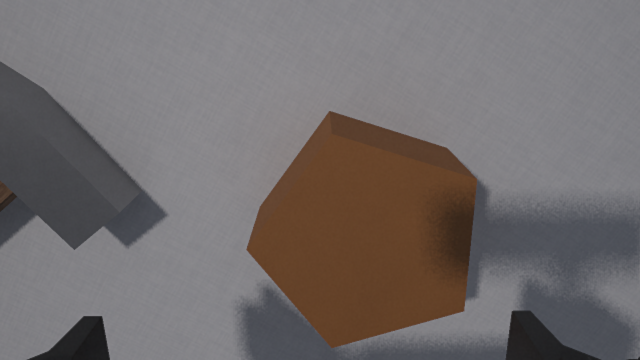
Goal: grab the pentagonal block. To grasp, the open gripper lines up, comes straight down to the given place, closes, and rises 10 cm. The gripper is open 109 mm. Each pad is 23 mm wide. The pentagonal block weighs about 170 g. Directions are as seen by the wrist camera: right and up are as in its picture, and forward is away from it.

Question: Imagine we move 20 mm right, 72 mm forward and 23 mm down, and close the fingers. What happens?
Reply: A finger catches its edge, and pushes it aside.

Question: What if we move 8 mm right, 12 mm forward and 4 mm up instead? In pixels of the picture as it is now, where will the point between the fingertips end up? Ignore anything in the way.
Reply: (334, 324)

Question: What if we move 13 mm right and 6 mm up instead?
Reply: (356, 328)
